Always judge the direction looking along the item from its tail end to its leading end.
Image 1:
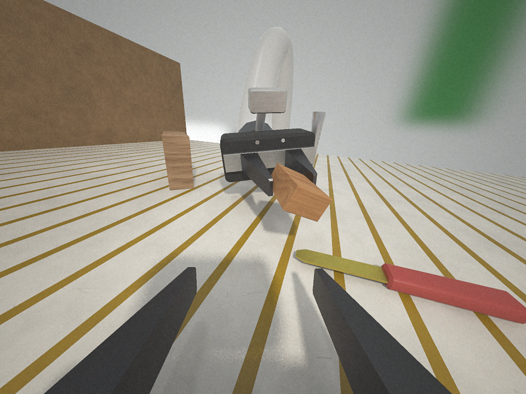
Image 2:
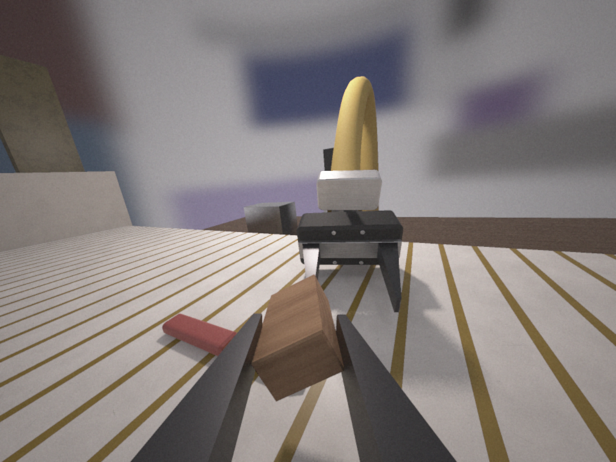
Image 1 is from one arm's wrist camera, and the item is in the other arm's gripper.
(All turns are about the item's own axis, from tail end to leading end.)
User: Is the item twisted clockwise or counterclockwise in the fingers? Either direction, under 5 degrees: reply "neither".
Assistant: counterclockwise

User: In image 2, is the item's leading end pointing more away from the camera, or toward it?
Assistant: away

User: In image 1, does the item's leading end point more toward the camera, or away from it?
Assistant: toward
